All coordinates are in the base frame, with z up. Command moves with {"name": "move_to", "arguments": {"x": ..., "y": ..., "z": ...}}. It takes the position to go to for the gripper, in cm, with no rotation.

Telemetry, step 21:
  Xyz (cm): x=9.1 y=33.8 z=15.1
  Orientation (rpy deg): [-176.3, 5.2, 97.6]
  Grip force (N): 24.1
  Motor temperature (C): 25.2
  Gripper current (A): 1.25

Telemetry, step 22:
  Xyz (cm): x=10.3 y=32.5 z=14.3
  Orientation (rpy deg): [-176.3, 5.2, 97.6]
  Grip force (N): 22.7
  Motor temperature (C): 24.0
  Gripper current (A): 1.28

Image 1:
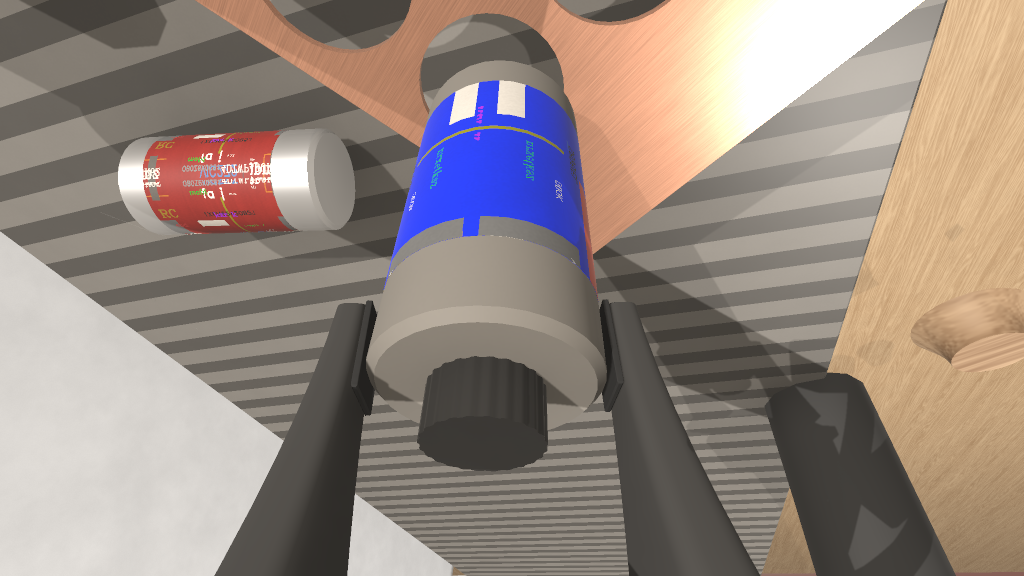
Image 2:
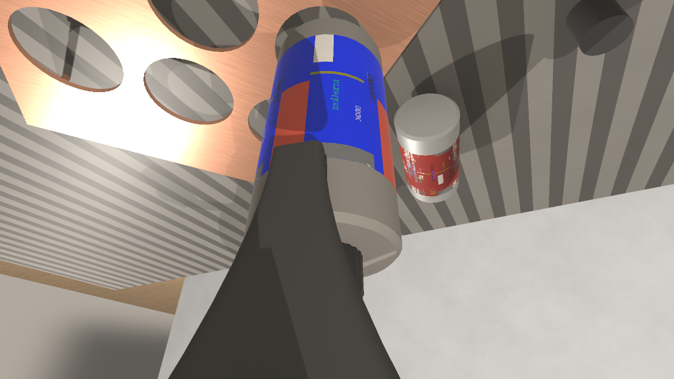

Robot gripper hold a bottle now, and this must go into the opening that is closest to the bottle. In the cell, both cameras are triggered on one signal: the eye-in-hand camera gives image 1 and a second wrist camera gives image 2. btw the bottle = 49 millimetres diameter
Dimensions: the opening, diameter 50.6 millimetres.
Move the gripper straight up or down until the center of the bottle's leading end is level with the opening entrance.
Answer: {"name": "move_to", "arguments": {"x": 10.3, "y": 32.5, "z": 12.6}}

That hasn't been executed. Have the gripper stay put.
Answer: {"name": "move_to", "arguments": {"x": 10.3, "y": 32.5, "z": 14.3}}

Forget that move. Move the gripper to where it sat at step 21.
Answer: {"name": "move_to", "arguments": {"x": 9.1, "y": 33.8, "z": 15.1}}

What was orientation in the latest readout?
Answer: [-176.3, 5.2, 97.6]
